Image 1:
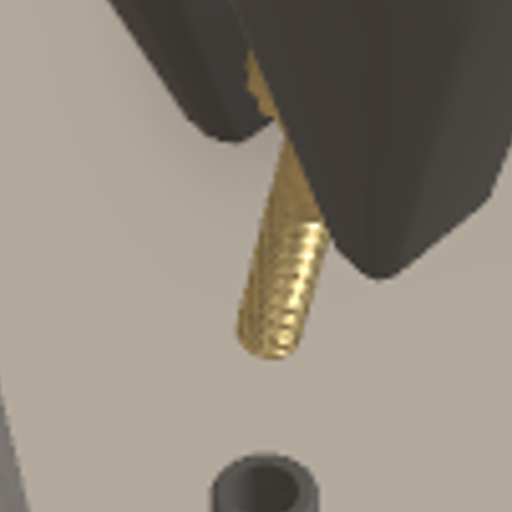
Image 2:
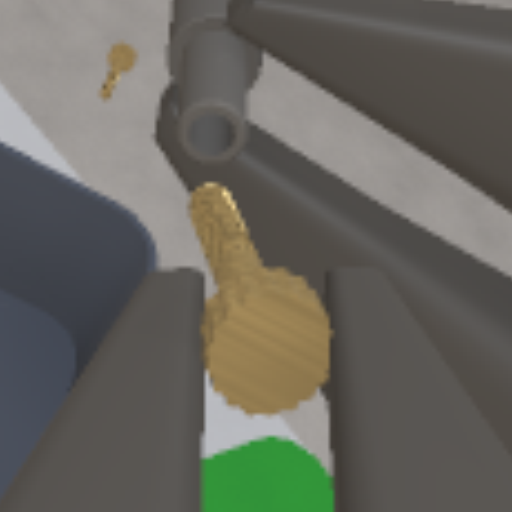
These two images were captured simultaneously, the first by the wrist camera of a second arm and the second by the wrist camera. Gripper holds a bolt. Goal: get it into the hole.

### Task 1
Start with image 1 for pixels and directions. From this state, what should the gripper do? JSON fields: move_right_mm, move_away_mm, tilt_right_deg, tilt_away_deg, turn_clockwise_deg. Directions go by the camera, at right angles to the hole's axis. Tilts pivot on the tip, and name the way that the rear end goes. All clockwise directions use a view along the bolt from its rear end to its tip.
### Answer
{"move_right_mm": -0.4, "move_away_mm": -0.2, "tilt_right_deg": -11, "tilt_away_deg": 7, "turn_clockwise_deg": 0}
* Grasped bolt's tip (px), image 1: (267, 334)
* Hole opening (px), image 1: (264, 490)
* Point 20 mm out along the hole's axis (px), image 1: (259, 244)
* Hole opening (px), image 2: (211, 134)
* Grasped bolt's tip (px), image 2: (209, 204)
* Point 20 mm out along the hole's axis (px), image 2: (207, 255)
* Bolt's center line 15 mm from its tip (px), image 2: (245, 291)
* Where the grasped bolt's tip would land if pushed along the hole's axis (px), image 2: (212, 130)
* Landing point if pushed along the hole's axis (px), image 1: (270, 488)
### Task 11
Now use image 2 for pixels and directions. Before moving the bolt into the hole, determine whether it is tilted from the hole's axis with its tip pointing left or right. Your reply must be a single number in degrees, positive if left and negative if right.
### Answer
12
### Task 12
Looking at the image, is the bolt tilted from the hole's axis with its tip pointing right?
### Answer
No
